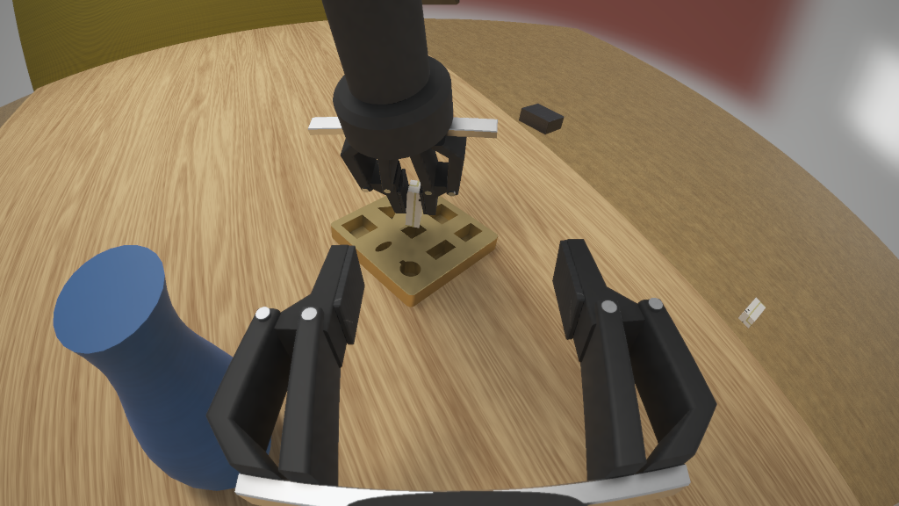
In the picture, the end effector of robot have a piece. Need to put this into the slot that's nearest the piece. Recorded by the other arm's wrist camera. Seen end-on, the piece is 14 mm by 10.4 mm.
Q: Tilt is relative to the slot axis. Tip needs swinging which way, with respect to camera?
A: Toward the camera.
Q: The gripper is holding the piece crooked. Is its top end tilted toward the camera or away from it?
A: toward
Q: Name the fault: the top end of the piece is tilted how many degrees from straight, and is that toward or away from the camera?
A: 4 degrees toward the camera
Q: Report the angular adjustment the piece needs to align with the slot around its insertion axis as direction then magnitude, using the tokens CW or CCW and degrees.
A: CW 38
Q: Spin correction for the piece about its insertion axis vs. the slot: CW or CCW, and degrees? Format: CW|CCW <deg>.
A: CW 38
